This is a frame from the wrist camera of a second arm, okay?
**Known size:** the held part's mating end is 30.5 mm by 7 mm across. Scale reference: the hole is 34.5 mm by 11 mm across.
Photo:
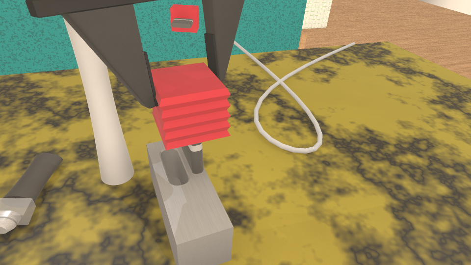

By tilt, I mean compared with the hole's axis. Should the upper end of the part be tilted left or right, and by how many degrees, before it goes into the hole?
Right, 2 degrees

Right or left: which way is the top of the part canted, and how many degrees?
Left, 2 degrees

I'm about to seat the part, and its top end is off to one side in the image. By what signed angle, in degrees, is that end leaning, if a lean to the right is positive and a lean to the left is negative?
-2°

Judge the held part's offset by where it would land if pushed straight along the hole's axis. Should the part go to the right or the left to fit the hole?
It should go to the left.

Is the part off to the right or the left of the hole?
It's off to the right.

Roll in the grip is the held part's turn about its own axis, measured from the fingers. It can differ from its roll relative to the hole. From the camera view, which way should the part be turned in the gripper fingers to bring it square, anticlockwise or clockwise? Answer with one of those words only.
anticlockwise

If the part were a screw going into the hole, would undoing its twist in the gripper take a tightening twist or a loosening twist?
It would take a loosening twist of 22 degrees.

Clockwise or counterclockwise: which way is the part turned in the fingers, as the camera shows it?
clockwise

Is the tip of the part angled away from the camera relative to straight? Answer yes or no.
no

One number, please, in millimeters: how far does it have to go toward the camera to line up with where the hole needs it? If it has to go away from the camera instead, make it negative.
+3.1 mm

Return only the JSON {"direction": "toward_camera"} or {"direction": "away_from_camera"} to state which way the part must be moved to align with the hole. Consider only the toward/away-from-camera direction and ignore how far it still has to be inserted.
{"direction": "toward_camera"}
